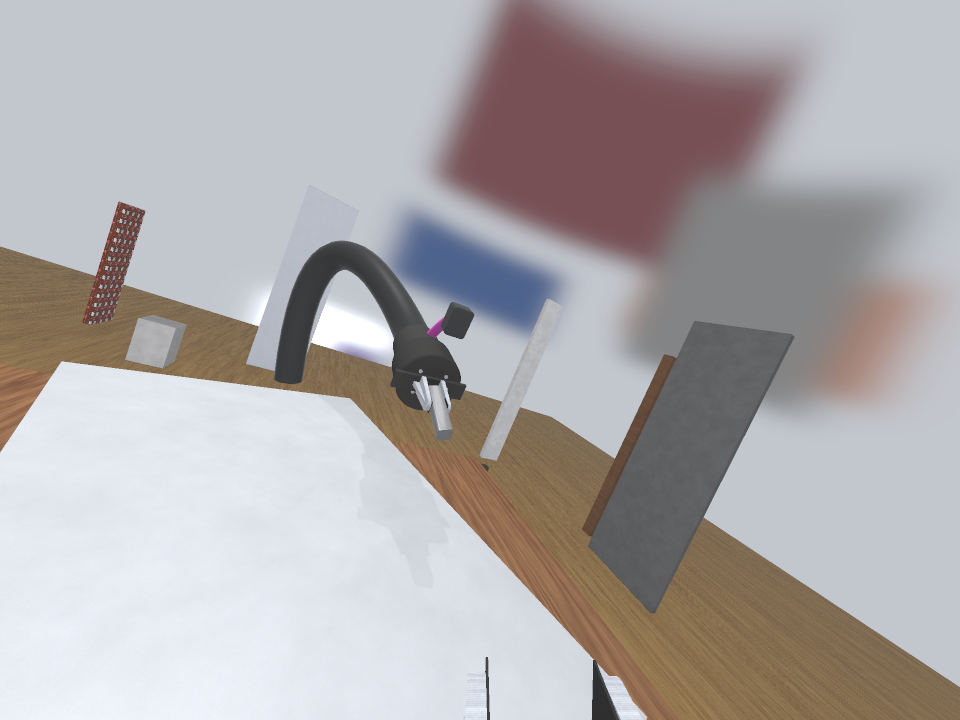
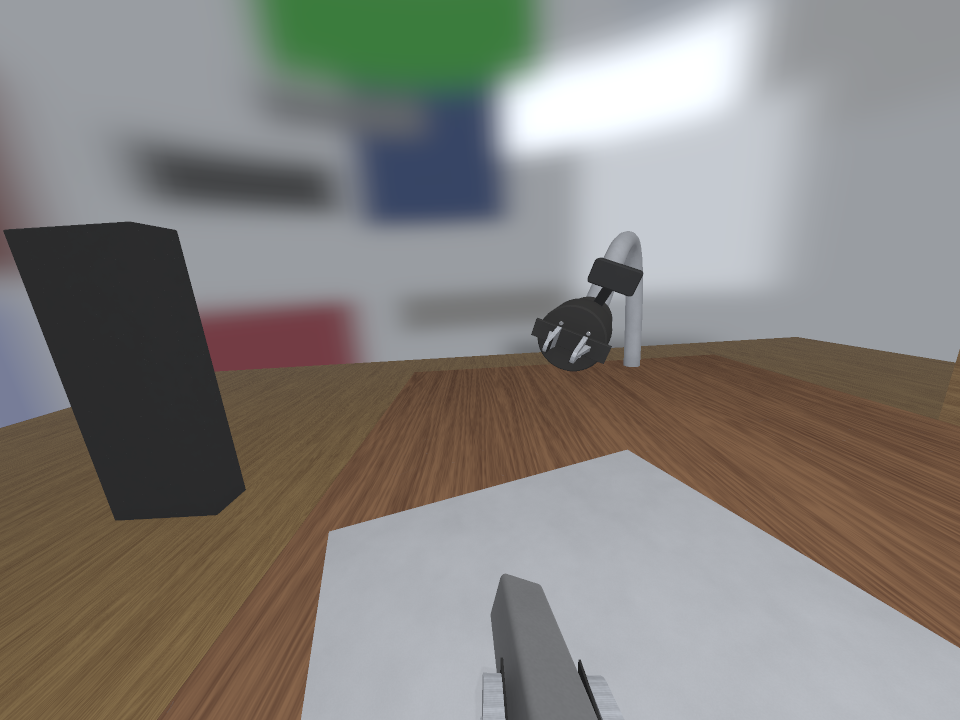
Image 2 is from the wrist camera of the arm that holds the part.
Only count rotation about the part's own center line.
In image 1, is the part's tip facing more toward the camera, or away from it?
Toward

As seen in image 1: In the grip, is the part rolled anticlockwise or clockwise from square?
Anticlockwise

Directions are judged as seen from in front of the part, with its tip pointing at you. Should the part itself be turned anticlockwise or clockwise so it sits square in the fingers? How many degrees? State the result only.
Clockwise, 16°

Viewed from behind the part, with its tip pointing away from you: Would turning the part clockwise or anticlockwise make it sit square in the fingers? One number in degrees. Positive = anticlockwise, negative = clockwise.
16

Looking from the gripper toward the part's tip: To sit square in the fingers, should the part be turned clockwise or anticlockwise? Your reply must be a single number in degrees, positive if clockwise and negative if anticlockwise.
-16
